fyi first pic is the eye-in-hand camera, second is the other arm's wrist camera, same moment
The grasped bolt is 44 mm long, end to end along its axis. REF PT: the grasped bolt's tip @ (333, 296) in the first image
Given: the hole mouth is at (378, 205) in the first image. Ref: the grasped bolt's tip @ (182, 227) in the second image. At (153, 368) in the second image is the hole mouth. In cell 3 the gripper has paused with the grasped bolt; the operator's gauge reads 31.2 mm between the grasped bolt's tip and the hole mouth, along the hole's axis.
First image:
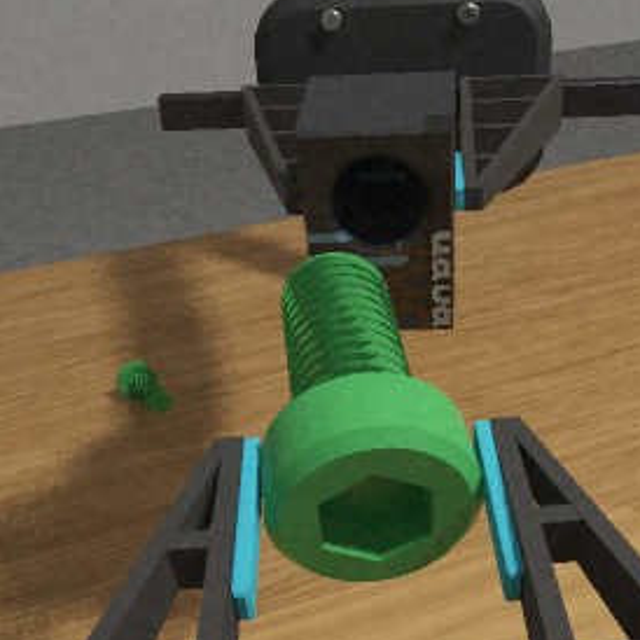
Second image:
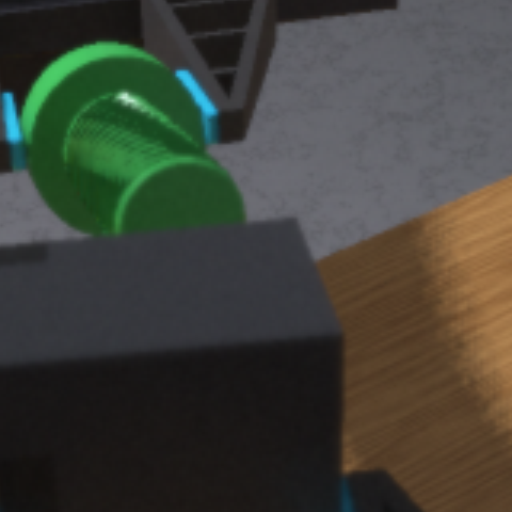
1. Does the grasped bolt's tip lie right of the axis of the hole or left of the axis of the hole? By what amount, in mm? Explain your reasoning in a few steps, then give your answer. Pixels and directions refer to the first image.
Tip at (333, 296), hole at (378, 205)
Gap along the axis ≈ 31.2 mm
Pushed straight in, it lands at (350, 195)
Its miss has a component of 28.5 px left
Scale that way ≈ 5.78 px/mm
Offset = 28.5 / 5.78 = 4.9 mm
=> Left, 4.9 mm

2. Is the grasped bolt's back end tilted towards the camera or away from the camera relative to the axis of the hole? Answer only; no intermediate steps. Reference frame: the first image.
Towards

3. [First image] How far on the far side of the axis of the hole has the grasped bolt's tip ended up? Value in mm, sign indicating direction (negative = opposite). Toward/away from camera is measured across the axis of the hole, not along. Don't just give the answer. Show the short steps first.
The first image: tip at (333, 296), hole at (378, 205)
The second image: tip at (182, 227), hole at (153, 368)
Let g be the gap along the axis, d the offset away from the first image's camera, and s the offset to the right in the first image
s ≈ -4.9 mm
In the first image it looks 13.6 mm out along the axis: 0.47 g + 0.88 d + 0.03 s = 13.6
In the second image it looks 15.6 mm out along the axis: 0.44 g - 0.88 d - 0.17 s = 15.6
Solving: g = 31.3 mm, d = -1.1 mm
=> -1.1

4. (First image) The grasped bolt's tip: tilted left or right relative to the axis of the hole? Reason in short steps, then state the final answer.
Tip at (333, 296)
30 mm back along its center line: (360, 432)
If it were straight, that would be at (310, 434)
The difference has a component of 48.8 px right
At about 8.2 px/mm, that's 48.8 / 8.2 = 6.0 mm
Its back end leans asin(6.0 / 30) = 12° that way, so its tip points left
=> Left
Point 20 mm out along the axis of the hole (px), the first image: (370, 267)
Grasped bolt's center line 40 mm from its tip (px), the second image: (109, 139)
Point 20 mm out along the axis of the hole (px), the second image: (146, 285)
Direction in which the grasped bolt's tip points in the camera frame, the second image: [0.22, 0.50, -0.84]
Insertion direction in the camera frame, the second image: [0.02, 0.54, -0.84]
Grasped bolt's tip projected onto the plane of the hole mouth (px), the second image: (201, 343)

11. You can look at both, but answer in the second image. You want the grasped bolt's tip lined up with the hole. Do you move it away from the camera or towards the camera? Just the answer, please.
Away
